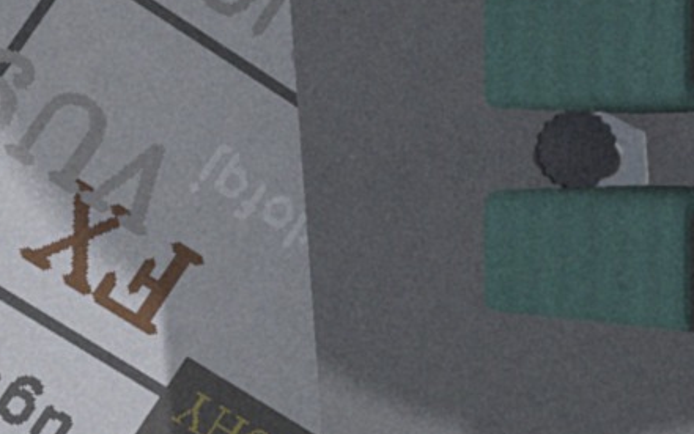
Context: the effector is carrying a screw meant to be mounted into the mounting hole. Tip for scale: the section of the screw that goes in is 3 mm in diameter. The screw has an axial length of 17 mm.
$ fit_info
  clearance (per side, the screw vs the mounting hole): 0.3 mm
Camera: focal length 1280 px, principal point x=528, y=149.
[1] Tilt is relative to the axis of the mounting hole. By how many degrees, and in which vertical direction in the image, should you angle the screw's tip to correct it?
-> 3° up
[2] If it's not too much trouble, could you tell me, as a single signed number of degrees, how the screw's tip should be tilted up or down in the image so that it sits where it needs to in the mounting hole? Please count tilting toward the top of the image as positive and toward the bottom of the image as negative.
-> +3°
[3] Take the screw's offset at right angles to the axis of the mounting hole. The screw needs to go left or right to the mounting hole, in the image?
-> Right
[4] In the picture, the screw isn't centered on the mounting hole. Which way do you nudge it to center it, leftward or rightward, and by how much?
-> Rightward, 6.4 mm
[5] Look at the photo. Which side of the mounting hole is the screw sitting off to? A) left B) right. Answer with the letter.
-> A
